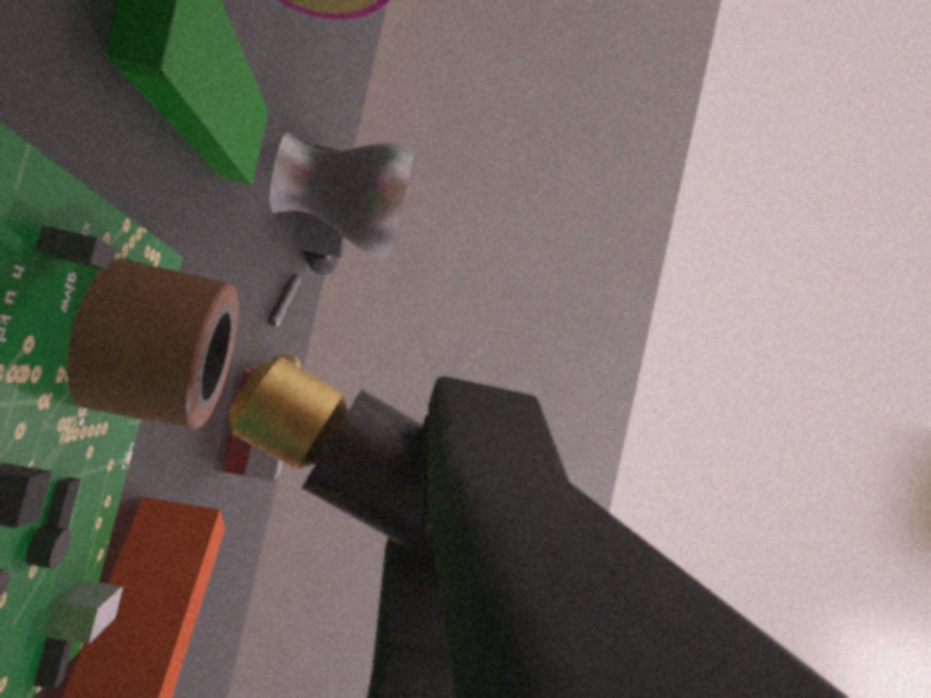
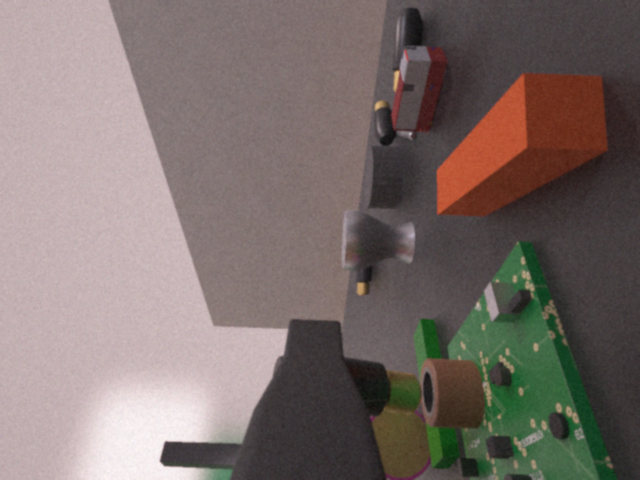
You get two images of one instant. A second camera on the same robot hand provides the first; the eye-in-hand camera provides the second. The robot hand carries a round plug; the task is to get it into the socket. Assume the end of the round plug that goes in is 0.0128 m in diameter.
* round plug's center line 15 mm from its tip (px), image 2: (373, 388)
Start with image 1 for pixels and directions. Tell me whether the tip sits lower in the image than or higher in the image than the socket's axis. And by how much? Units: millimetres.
lower, 4 mm
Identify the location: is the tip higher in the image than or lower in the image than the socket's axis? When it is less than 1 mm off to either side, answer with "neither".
lower
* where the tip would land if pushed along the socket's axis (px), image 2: (431, 395)
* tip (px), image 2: (414, 394)
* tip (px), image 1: (247, 388)
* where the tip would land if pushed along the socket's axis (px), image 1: (207, 380)
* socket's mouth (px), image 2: (428, 391)
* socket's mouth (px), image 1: (216, 356)
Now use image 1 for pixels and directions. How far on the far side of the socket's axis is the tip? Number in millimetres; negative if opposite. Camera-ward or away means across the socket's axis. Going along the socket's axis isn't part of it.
-2
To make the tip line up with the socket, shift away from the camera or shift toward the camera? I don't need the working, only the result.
away
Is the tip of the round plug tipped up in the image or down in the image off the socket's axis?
up
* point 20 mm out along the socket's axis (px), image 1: (351, 384)
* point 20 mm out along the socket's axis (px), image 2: (369, 389)
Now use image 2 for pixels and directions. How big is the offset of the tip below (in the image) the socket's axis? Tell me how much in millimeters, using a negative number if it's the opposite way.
1
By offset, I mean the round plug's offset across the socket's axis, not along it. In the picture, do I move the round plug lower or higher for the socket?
Move it higher in the picture.
